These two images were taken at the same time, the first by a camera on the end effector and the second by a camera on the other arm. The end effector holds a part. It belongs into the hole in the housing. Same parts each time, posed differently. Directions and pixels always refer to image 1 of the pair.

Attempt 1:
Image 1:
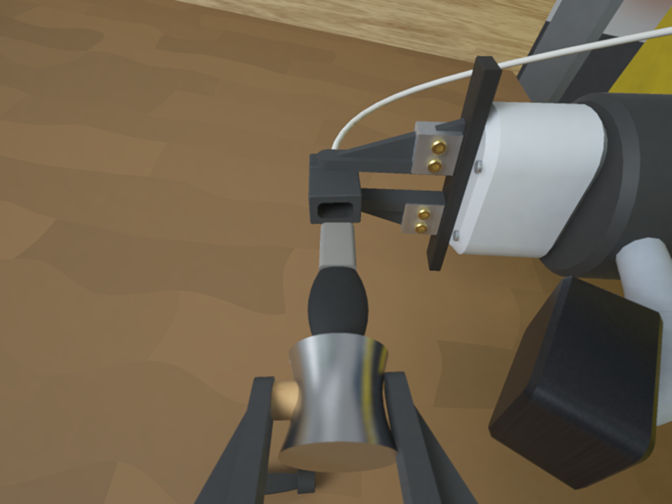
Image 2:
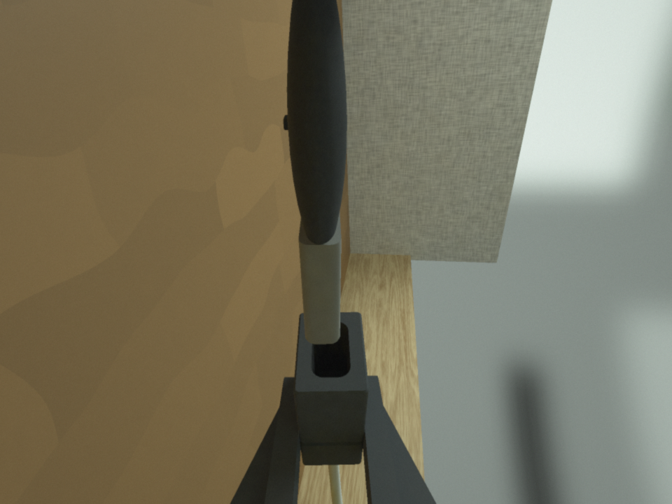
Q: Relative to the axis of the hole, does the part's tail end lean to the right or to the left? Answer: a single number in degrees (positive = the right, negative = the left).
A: -2
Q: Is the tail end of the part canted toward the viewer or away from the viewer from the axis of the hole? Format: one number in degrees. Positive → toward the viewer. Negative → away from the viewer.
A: 0
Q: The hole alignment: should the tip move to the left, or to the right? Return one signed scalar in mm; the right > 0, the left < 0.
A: -0.3
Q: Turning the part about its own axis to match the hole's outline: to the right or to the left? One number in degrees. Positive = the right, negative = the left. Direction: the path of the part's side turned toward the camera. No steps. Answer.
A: 0
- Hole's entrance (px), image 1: (335, 210)

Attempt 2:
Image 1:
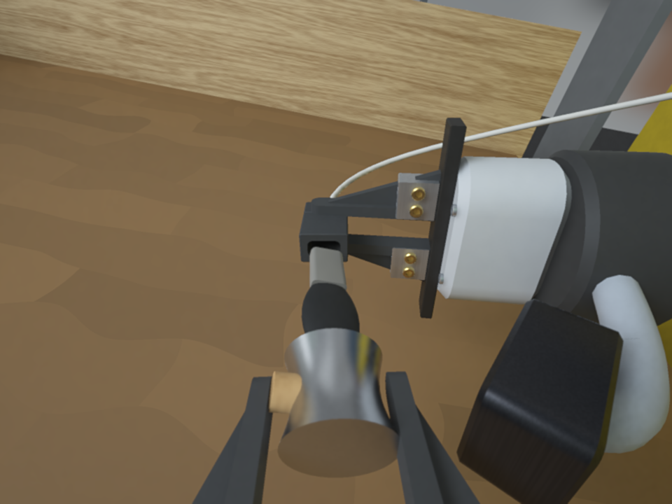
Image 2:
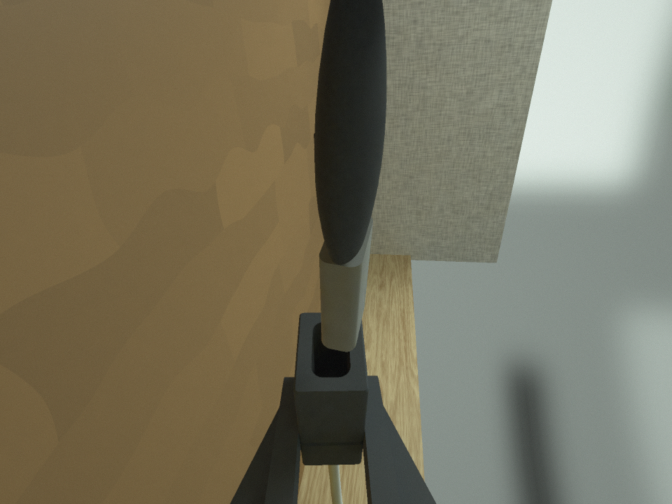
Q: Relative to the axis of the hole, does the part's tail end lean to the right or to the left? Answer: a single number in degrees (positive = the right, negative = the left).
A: +5
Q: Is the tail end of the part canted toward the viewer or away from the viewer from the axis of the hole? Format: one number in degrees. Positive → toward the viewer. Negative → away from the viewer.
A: +1
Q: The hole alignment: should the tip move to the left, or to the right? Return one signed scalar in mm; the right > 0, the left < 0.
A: -1.0
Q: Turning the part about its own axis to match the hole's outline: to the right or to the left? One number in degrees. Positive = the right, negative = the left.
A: -14
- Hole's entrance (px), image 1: (323, 248)

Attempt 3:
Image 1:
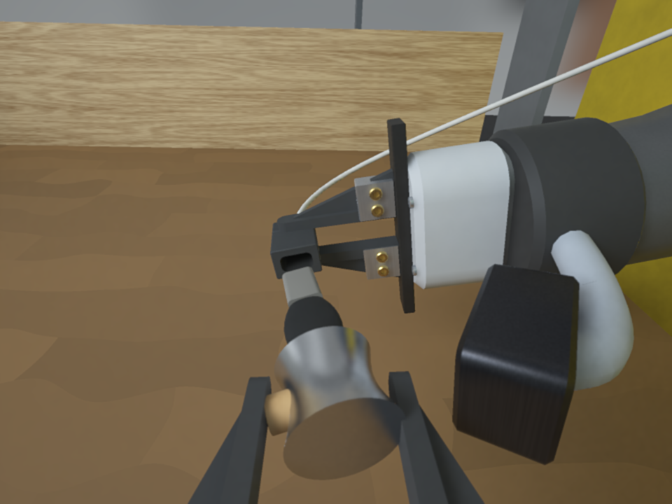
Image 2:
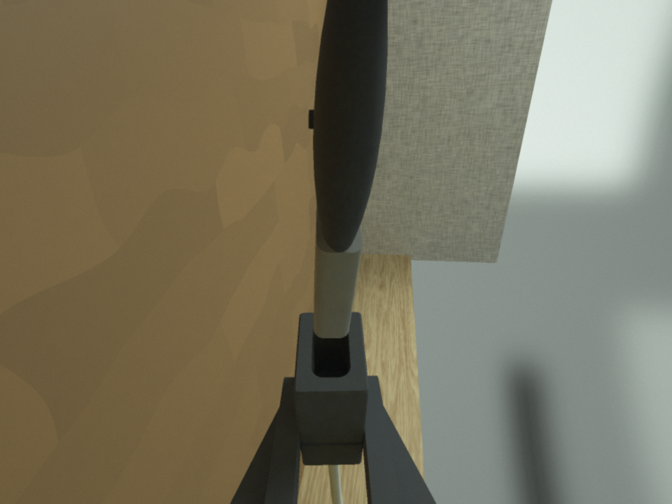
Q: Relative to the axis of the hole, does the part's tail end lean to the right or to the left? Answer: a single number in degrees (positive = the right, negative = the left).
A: +6
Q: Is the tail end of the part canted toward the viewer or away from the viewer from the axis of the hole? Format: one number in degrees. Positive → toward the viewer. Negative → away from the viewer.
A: +4
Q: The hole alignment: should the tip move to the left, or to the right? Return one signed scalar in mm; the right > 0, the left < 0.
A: -0.3
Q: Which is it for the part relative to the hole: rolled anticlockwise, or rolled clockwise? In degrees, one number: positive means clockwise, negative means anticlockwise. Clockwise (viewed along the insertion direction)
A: -1
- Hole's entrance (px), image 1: (296, 262)

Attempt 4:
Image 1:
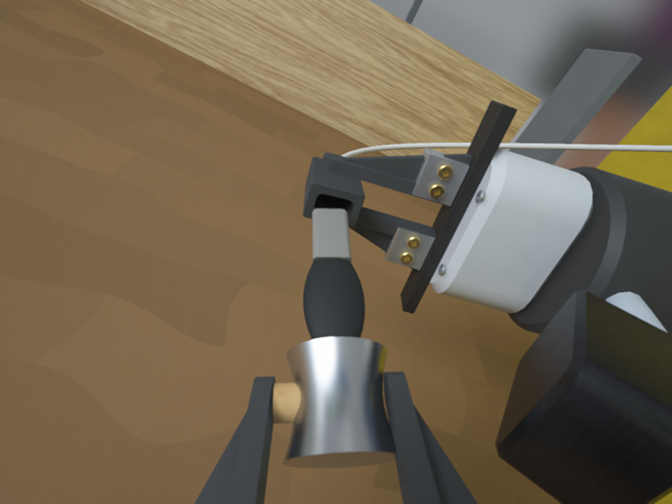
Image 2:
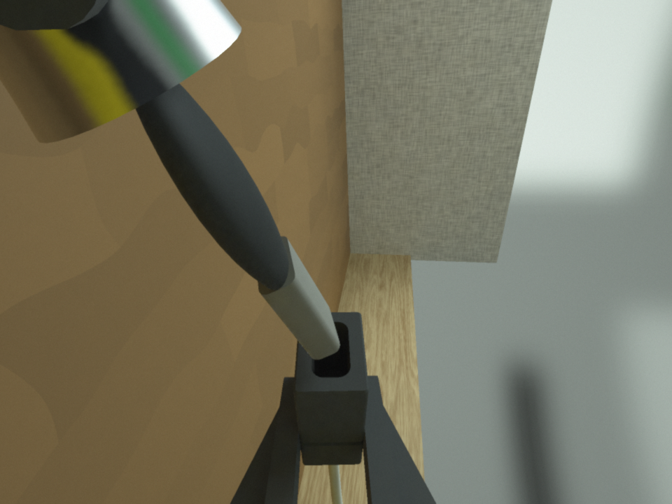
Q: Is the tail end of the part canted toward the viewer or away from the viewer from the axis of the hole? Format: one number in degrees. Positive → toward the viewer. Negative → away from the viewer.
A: -21
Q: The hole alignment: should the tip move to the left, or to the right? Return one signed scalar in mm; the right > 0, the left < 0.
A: +1.7
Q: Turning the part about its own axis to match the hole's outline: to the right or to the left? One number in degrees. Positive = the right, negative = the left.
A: +12
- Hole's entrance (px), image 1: (333, 206)
